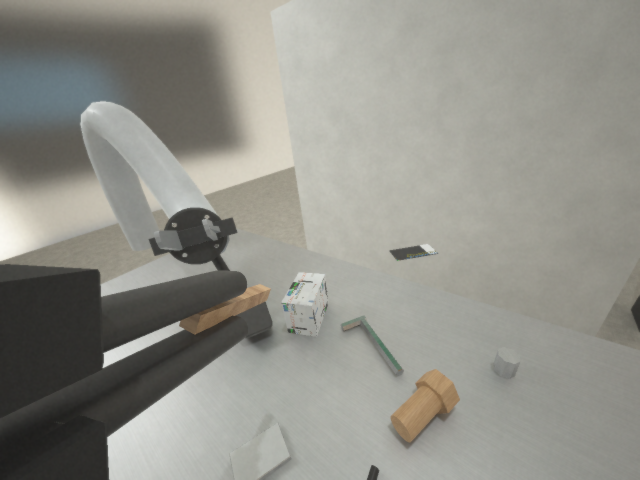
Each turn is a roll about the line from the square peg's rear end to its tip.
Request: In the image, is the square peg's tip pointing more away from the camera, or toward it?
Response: away
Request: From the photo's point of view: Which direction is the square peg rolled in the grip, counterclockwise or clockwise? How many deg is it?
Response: clockwise, 19 degrees
